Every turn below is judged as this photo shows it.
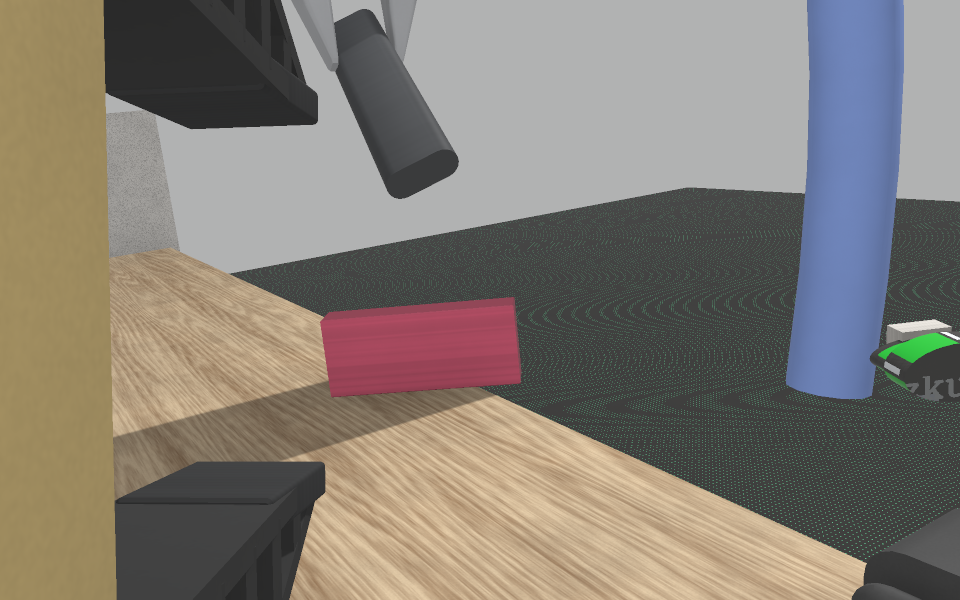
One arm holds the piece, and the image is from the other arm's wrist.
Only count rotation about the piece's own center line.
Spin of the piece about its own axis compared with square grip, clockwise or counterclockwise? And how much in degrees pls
counterclockwise, 30°
